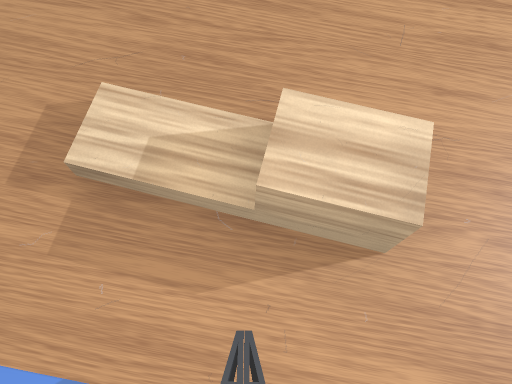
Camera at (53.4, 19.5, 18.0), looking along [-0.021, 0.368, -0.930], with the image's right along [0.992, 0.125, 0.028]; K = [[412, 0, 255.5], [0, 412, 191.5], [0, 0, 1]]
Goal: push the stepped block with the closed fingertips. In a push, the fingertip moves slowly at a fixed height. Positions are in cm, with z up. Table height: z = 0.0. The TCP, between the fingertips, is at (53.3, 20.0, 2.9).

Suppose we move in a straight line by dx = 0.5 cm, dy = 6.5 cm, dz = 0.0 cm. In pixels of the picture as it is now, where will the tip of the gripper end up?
(278, 170)

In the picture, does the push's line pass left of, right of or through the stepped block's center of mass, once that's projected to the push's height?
Through it

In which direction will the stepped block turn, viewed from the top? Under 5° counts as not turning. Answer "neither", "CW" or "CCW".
neither
